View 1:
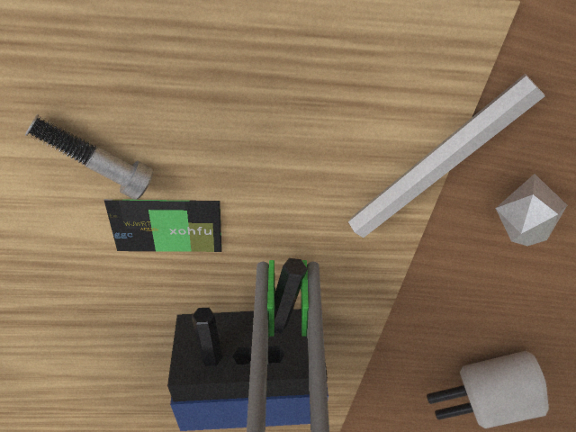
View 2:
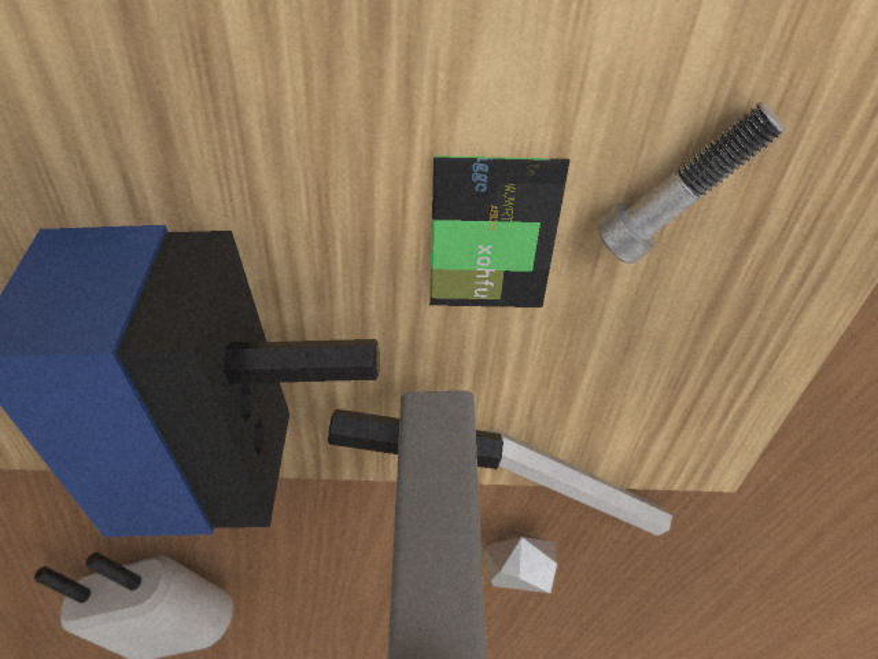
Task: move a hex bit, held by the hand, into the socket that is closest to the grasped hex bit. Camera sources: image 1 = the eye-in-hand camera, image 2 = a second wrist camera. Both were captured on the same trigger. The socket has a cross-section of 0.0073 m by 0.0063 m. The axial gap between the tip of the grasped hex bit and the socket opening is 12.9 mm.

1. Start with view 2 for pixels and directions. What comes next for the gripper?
Tilt the hex bit's back end 10 degrees toward the top of the picture and 5 degrees toward the viewer, pivoting on its tip. Twist it 3 degrees anticlockwise, as seen from its back end. Shift the hex bit 2 mm toward the bottom of the picture and 2 mm toward the viewer. Then slide it straight in.
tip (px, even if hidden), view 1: (276, 325)
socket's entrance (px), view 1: (274, 354)
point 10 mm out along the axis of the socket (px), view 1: (273, 337)
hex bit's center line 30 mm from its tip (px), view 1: (293, 271)
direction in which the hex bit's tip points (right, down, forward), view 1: [-0.18, 0.66, 0.73]
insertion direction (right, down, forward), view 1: [0.00, 0.72, 0.69]
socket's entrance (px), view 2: (259, 436)
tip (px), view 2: (330, 426)
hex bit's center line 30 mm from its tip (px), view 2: (487, 449)
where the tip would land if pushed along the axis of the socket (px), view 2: (262, 427)
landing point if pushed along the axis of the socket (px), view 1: (277, 346)
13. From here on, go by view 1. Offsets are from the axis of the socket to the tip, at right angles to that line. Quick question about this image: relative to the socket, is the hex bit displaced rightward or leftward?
It's displaced rightward.
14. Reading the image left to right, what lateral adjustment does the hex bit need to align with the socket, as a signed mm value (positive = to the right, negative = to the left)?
-1 mm
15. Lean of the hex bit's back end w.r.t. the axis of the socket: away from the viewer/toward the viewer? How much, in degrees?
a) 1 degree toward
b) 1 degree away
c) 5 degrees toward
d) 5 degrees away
c
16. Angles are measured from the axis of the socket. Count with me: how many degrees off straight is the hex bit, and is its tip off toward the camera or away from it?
5 degrees, away from the camera.
